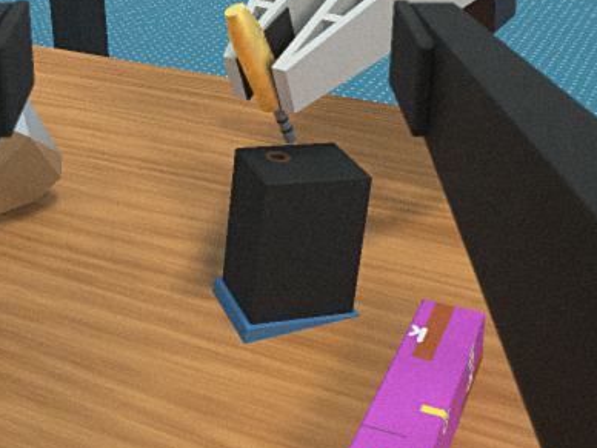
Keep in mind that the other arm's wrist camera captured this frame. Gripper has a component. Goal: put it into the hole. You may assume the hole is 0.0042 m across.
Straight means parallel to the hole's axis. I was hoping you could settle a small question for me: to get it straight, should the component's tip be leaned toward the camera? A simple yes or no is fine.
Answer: Yes

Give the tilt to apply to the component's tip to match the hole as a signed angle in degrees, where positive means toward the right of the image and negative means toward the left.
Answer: -25°

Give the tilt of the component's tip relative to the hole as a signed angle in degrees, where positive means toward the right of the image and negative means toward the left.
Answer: +25°

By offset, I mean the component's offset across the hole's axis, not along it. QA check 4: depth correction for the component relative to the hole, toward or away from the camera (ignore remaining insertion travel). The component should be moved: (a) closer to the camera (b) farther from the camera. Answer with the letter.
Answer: a

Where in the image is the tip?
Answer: (291, 141)

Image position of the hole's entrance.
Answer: (277, 156)

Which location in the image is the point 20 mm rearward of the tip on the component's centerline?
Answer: (267, 84)

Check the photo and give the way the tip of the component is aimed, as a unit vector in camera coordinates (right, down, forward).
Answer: [0.35, 0.80, 0.49]

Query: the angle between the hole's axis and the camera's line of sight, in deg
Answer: 67

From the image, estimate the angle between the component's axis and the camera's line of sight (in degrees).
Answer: 56

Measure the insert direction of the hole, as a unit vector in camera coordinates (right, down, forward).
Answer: [-0.09, 0.95, 0.31]

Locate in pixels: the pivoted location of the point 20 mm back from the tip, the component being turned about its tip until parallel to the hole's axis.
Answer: (299, 73)

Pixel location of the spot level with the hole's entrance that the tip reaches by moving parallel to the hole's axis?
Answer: (291, 147)

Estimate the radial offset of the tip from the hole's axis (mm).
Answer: 8
